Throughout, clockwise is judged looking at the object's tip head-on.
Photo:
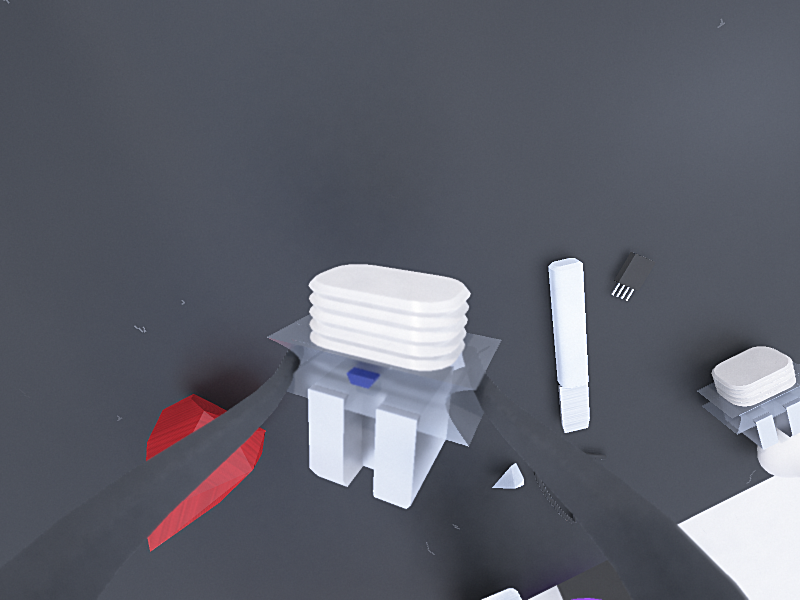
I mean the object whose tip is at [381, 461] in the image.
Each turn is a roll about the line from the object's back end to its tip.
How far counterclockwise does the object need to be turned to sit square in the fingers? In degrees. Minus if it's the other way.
-23
